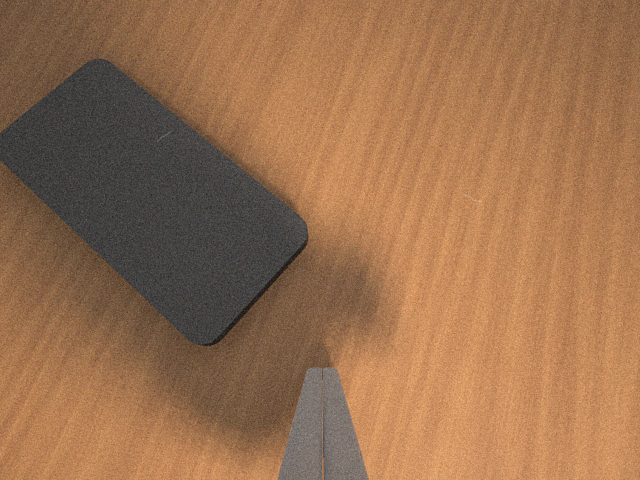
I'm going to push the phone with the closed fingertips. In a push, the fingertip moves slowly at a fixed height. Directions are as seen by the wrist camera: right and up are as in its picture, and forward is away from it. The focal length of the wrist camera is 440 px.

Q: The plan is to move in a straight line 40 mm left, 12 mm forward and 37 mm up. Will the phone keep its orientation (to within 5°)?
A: Yes.
